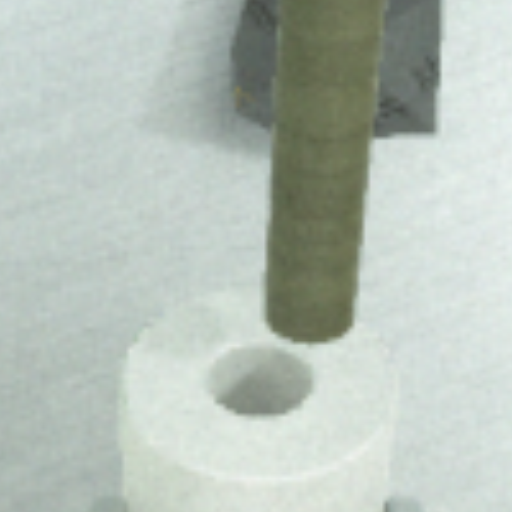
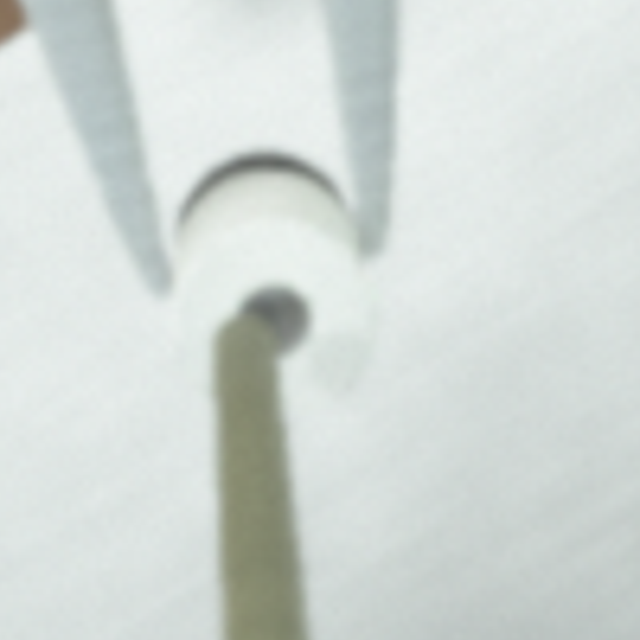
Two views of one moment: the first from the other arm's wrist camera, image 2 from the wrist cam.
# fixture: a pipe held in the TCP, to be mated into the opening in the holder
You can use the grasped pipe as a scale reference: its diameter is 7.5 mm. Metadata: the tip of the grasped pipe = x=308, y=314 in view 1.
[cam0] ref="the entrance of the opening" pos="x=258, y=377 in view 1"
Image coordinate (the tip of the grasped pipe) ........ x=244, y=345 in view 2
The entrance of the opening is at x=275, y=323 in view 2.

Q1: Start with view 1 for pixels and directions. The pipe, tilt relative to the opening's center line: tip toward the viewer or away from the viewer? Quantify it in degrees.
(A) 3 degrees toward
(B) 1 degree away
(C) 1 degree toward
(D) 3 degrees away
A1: A
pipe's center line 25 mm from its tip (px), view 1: x=329, y=45
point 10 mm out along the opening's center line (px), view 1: x=263, y=288
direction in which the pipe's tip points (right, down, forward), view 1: [-0.01, 0.72, 0.70]
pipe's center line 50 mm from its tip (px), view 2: x=256, y=515
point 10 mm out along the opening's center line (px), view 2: x=278, y=347
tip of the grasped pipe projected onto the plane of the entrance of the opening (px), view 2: x=242, y=328
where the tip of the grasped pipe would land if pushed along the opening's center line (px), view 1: x=304, y=378
